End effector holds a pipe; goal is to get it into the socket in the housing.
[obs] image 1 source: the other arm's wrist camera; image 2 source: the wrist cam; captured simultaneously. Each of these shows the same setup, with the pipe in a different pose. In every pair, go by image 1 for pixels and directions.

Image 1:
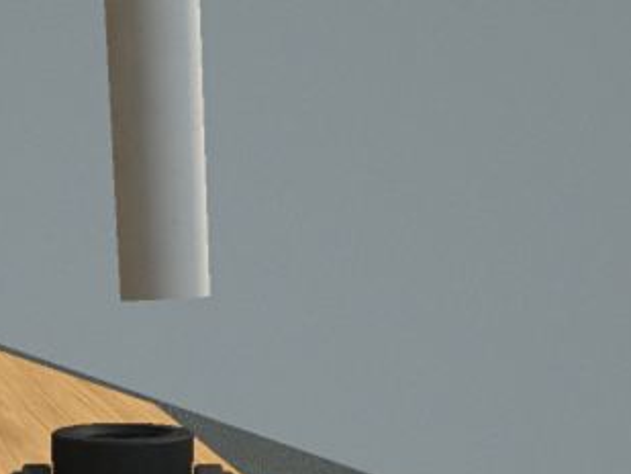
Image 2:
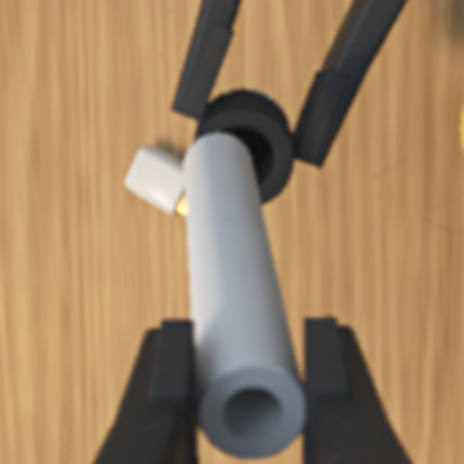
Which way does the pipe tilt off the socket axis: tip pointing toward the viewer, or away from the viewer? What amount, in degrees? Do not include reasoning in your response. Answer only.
1° away
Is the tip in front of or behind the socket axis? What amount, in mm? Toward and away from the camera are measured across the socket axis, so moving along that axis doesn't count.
2.5 mm in front

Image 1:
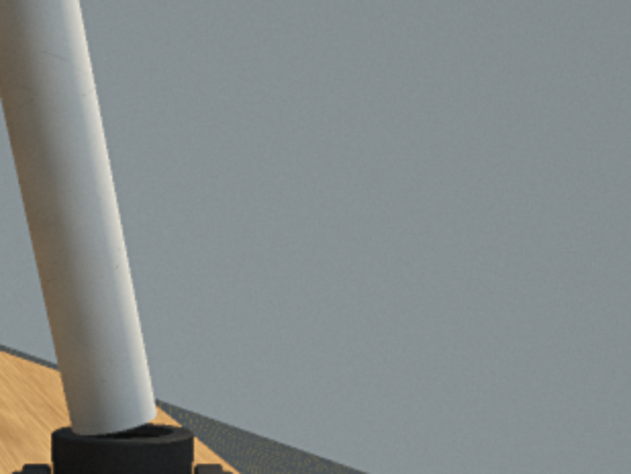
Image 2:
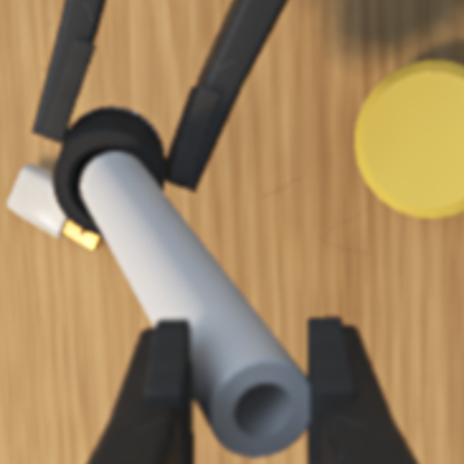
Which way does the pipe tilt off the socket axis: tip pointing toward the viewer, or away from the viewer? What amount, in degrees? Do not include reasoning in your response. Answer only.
6° away
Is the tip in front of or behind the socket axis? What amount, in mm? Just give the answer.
0.9 mm in front
